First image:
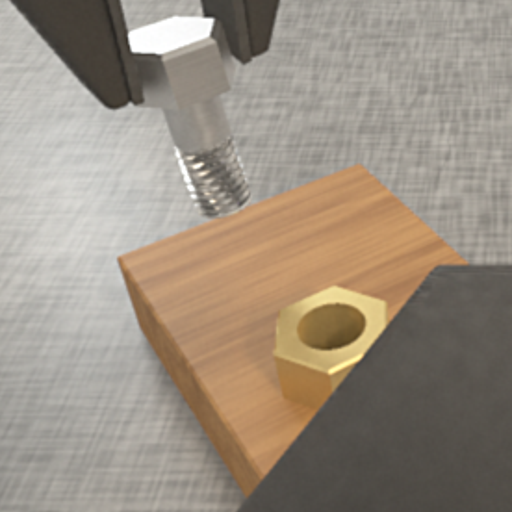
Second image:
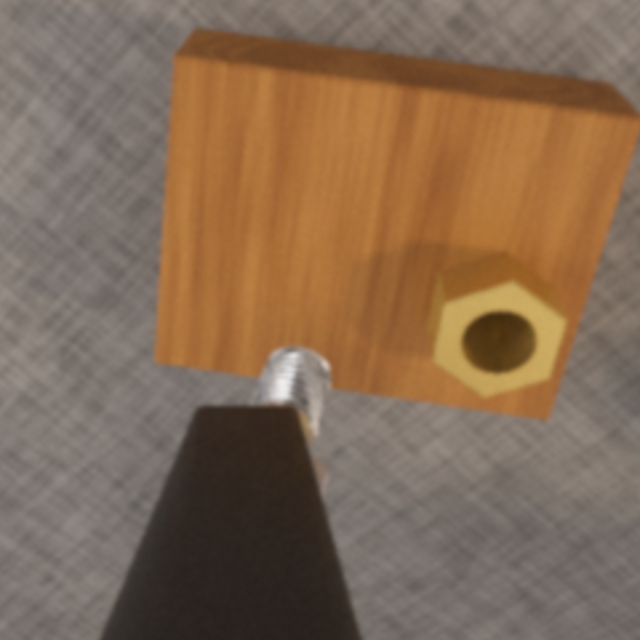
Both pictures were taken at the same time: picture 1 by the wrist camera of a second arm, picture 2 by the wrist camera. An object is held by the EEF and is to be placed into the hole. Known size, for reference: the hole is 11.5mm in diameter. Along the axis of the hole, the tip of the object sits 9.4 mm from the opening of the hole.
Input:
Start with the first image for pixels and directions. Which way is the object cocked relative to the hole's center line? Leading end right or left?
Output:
right
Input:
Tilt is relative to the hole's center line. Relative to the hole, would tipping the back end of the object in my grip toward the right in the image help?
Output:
Yes
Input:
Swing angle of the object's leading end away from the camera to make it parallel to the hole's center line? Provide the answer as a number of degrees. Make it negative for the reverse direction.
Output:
6.2
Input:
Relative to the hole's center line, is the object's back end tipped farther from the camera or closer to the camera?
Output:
farther
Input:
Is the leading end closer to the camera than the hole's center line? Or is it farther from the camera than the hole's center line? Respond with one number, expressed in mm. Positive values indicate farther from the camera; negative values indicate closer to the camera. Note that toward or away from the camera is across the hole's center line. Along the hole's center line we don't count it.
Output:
26.9
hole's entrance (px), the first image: (331,326)
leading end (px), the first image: (225,205)
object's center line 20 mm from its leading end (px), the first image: (192,104)
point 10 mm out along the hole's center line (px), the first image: (324,280)
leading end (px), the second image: (298,372)
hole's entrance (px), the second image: (498,342)
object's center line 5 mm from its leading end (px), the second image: (291,392)
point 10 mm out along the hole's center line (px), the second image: (509,380)
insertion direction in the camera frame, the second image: [0.09, -0.43, 0.90]
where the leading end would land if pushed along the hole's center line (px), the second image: (302,338)
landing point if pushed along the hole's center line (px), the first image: (234,245)
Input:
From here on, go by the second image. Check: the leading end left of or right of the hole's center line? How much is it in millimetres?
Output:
30.0 mm left
